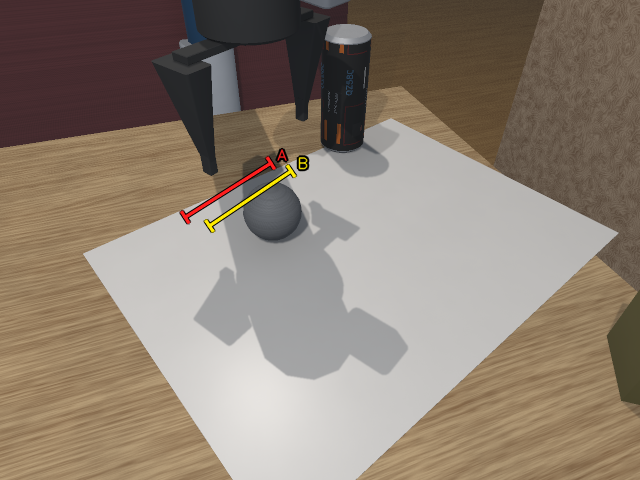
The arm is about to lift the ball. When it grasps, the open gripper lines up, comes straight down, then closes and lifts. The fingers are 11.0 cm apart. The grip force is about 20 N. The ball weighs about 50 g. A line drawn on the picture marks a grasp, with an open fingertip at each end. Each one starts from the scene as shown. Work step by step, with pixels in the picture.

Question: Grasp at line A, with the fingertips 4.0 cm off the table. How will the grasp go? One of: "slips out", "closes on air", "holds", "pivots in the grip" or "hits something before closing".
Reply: Open fingertips: (185, 217) and (270, 163)
Way in: clear.
Between the pads: nothing. They close 1.5 cm to the side of it.
Answer: closes on air

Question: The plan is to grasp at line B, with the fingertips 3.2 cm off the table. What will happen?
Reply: Open fingertips: (209, 225) and (291, 171)
Way in: clear.
The fingers overlap it by 1.2 cm from their tips.
They meet a corner or a slope.
That's too steep for friction to hold.
Answer: It slips out as the fingers close.
